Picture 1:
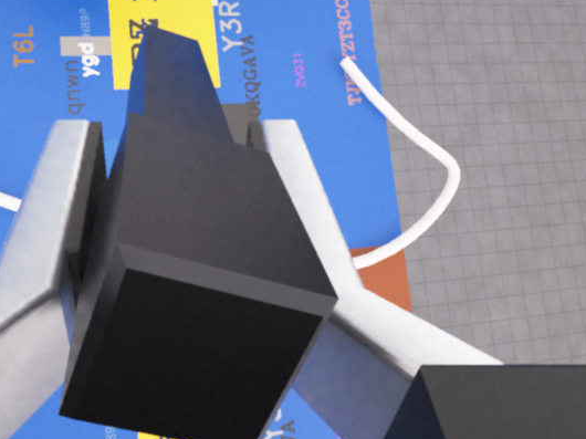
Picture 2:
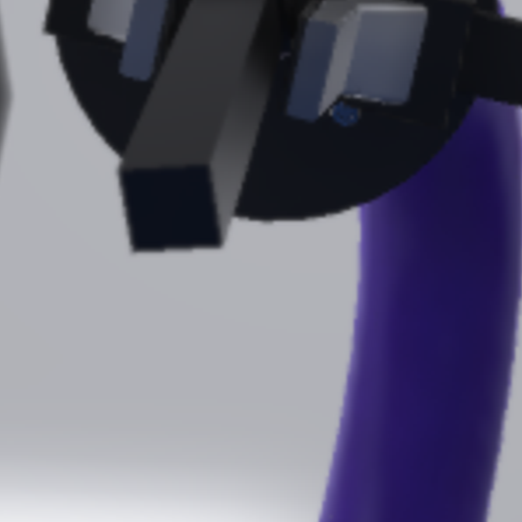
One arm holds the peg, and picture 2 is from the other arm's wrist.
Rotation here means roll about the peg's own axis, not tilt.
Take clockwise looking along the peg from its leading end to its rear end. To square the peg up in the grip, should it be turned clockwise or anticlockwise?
clockwise
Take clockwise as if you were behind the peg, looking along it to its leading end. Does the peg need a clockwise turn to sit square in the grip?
no
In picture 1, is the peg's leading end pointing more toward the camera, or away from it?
away
